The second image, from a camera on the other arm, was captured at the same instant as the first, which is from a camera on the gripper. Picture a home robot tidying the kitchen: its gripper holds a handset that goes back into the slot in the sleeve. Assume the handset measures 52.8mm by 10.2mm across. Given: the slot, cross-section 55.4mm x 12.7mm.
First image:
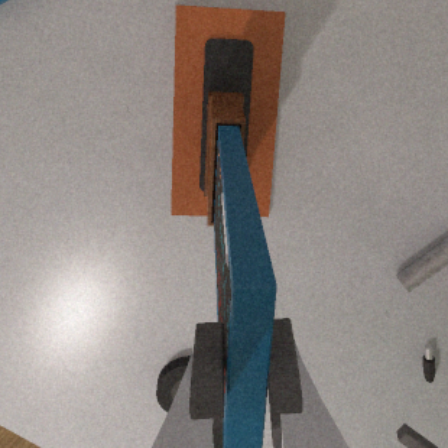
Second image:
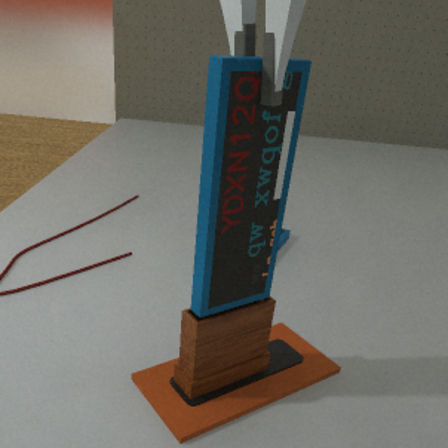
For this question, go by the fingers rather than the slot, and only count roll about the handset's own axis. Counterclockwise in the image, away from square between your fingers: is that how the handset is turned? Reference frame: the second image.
No
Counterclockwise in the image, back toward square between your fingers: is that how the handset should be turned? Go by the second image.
Yes
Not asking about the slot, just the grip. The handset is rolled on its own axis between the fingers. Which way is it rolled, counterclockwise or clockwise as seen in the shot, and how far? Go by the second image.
Clockwise, 6°
